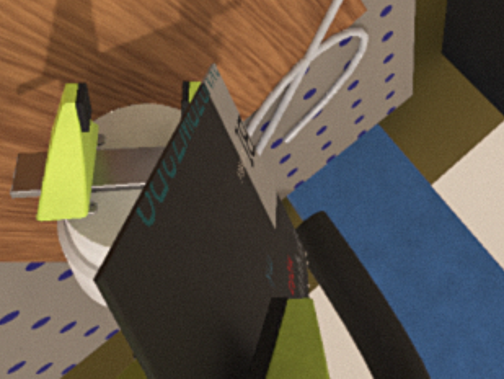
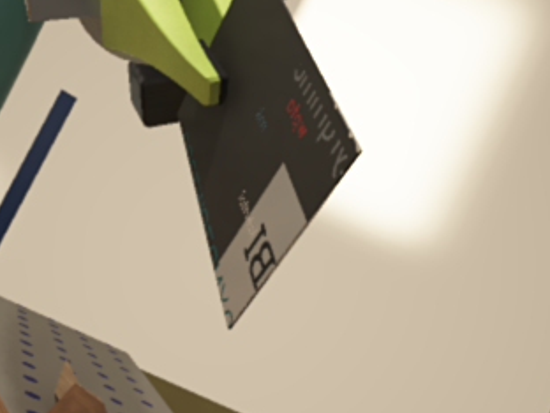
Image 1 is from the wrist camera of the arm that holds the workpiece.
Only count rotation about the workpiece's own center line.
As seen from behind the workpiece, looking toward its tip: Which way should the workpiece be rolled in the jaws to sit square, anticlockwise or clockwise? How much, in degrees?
21.1° clockwise
